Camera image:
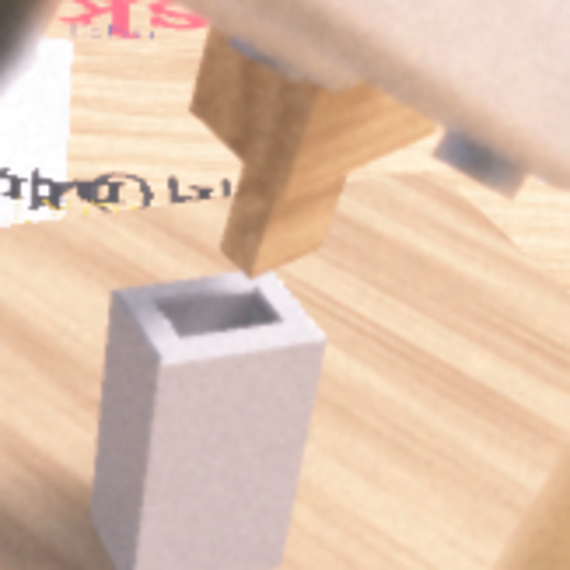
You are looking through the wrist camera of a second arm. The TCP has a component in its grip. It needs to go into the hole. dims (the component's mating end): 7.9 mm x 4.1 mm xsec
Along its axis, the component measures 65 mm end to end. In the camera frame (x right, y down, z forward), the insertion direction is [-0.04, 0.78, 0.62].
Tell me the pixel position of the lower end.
(269, 250)
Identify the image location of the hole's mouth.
(217, 310)
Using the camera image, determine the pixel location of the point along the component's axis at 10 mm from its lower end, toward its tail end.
(298, 161)
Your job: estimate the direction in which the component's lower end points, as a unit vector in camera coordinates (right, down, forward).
[-0.09, 0.61, 0.79]
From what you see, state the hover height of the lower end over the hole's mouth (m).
0.0050
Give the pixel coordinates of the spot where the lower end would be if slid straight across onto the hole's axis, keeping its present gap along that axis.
(225, 261)
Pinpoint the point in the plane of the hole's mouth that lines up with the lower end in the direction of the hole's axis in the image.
(261, 299)
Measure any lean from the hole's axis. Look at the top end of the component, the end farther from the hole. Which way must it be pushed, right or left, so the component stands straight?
Left
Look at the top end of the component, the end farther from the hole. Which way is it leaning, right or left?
Right
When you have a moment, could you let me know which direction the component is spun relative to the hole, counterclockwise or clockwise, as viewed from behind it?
Counterclockwise
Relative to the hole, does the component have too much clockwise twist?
No.
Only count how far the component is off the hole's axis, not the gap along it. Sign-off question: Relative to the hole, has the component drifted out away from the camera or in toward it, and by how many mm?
Out away from the camera, 2.7 mm
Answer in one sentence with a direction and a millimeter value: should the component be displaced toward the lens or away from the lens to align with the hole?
It should be displaced 2.7 mm toward the lens.
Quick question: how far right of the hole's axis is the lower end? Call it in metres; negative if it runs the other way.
+0.0035
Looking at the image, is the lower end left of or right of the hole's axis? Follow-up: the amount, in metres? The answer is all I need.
0.0035 m right
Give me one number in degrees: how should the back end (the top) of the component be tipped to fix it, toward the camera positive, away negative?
-13°
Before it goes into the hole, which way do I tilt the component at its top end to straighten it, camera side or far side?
Far side
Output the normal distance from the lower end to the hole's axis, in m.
0.0044
